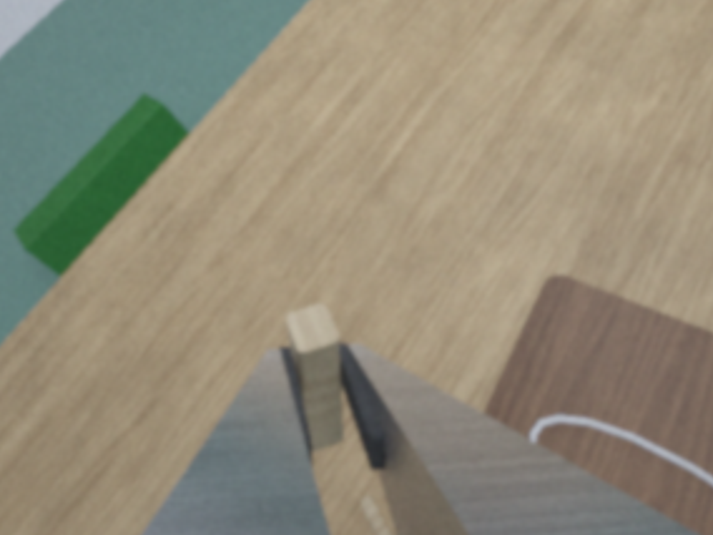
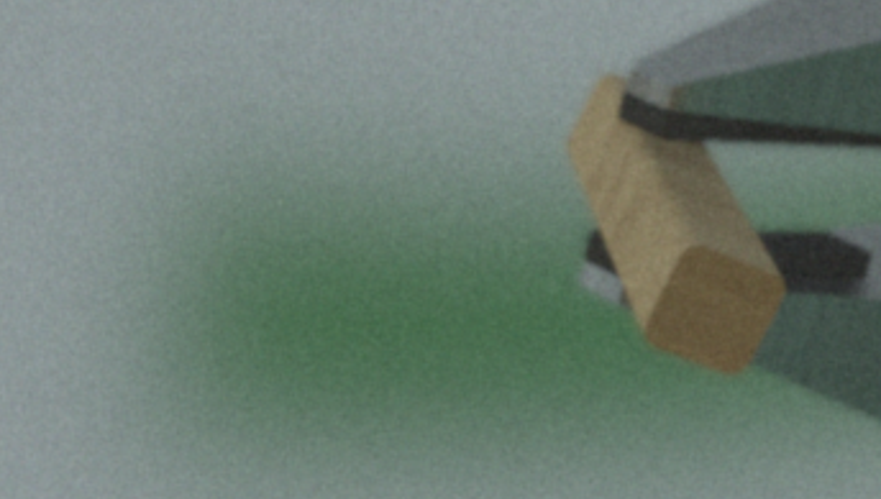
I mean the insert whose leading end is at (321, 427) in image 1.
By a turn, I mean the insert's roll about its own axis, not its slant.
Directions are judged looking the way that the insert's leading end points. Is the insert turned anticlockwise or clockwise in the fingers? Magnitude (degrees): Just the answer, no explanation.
anticlockwise, 11.1°
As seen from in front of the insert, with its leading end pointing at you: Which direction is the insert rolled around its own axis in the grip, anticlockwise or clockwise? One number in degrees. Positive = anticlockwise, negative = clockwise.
-11.1
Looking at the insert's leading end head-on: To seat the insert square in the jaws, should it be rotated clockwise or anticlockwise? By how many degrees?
anticlockwise, 11.1°
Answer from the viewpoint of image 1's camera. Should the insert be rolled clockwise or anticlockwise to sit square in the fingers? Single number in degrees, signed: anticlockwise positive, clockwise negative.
-11.1
